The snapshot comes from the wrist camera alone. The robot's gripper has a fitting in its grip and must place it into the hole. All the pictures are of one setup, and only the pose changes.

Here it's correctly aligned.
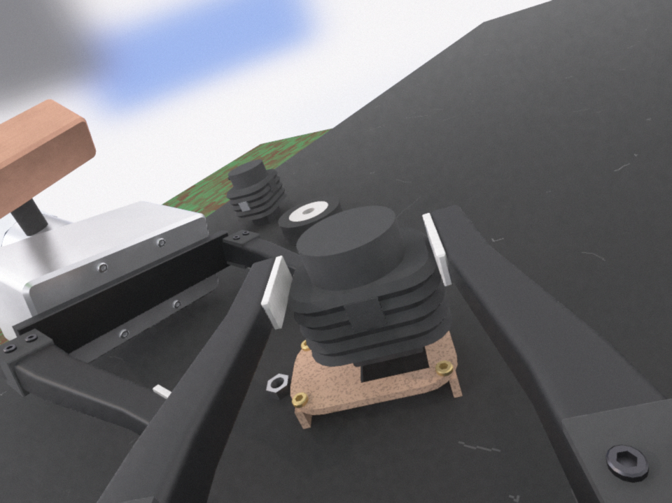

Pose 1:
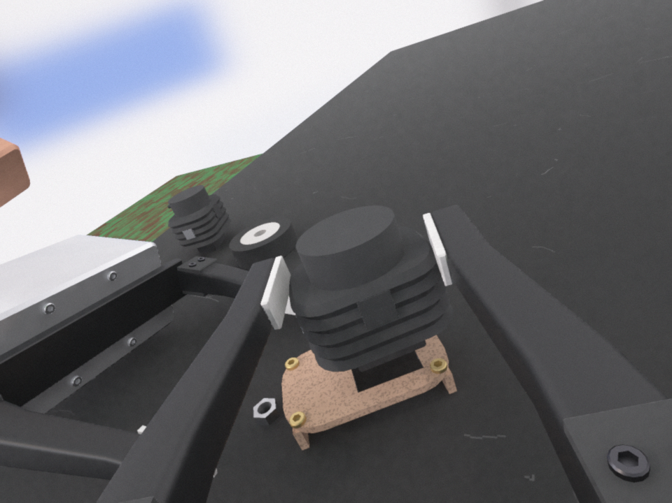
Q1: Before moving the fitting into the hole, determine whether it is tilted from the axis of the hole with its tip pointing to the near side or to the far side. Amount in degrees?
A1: near side, 1°

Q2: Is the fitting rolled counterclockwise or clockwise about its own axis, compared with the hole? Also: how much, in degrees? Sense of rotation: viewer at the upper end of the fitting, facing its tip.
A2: counterclockwise, 2°

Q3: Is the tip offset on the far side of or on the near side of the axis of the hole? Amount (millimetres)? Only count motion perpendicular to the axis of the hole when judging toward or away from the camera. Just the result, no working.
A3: near side, 0.7 mm
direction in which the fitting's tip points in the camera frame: [0.33, 0.84, 0.42]

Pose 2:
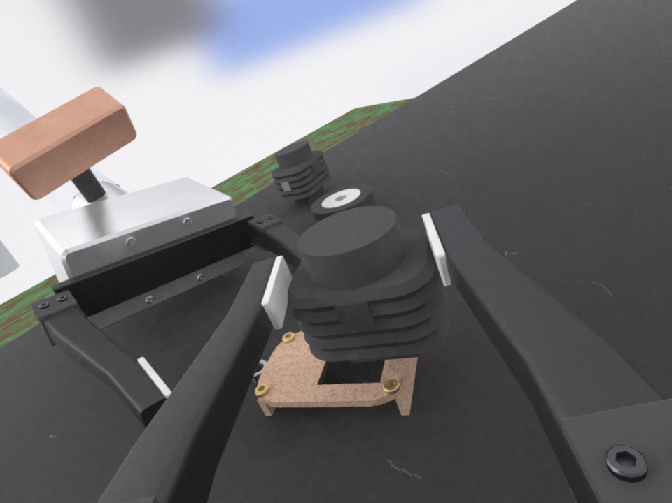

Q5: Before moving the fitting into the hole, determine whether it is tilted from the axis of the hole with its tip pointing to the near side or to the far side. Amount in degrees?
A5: far side, 1°

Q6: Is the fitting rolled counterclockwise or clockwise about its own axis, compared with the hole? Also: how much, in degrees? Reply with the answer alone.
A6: counterclockwise, 3°

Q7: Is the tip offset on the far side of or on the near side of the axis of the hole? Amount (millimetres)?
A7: near side, 4.9 mm
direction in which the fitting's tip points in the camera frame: [0.32, 0.84, 0.45]

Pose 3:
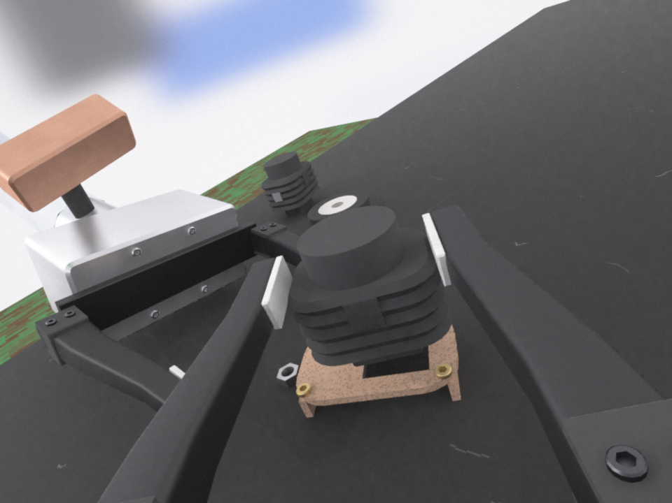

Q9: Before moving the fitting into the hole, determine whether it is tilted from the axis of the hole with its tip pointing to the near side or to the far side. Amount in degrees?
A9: far side, 1°

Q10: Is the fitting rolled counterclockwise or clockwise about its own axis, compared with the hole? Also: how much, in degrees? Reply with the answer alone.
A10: counterclockwise, 6°

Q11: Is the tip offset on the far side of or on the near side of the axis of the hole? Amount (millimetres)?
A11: near side, 3.1 mm
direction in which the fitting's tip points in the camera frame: [0.32, 0.84, 0.44]
